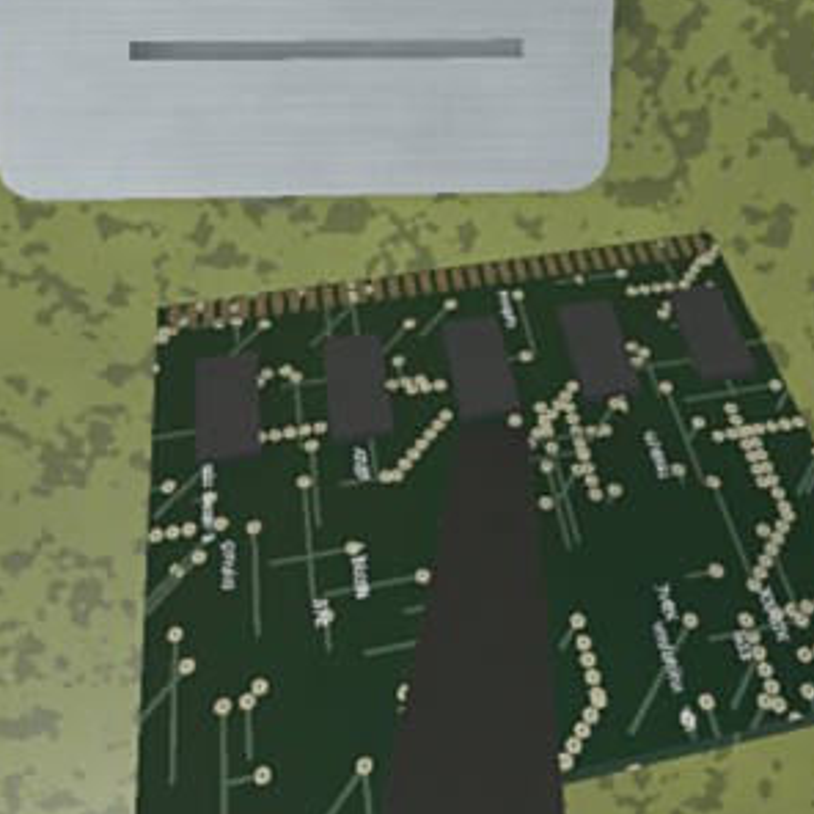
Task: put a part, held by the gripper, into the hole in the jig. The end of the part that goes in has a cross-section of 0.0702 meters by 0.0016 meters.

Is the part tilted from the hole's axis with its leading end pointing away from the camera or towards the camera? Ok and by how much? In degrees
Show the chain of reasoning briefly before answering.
Leading end at [447, 271]
50 mm back along its center line: [537, 666]
If it were straight, that would be at [451, 553]
The difference has a component of 131.4 px away from the camera
At about 10.16 px/mm, that's 131.4 / 10.16 = 12.9 mm
Its tail end leans asin(12.9 / 50) = 15° that way, so its leading end points towards the camera
Final answer: towards, 15°
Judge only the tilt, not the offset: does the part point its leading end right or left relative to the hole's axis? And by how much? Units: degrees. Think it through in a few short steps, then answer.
Leading end at [447, 271]
50 mm back along its center line: [537, 666]
If it were straight, that would be at [451, 553]
The difference has a component of 105.4 px right
At about 11.06 px/mm, that's 105.4 / 11.06 = 9.5 mm
Its tail end leans asin(9.5 / 50) = 11° that way, so its leading end points left
Final answer: left, 11°
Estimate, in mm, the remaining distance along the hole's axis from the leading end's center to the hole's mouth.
78.9 mm
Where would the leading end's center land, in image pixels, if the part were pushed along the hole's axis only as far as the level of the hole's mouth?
[444, 62]
